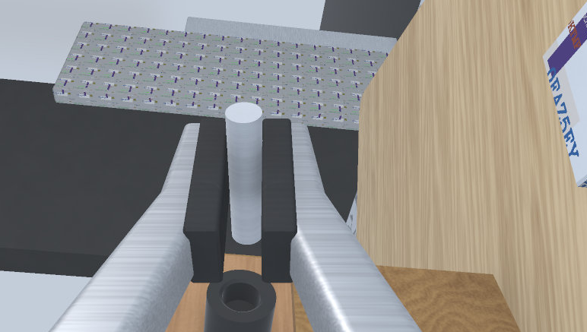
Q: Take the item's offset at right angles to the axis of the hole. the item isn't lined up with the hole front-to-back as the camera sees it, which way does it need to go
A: forward, toward the camera
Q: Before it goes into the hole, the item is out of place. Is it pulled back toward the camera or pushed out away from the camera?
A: Pushed out
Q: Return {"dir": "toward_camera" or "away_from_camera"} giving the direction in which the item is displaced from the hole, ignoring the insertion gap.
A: {"dir": "away_from_camera"}
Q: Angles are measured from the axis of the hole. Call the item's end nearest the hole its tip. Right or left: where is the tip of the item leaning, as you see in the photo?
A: right
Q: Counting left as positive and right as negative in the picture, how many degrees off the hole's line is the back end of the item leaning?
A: 6°
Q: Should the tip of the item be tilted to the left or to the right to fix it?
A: The tip should be tilted to the left.
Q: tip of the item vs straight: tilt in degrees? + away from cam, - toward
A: +6°
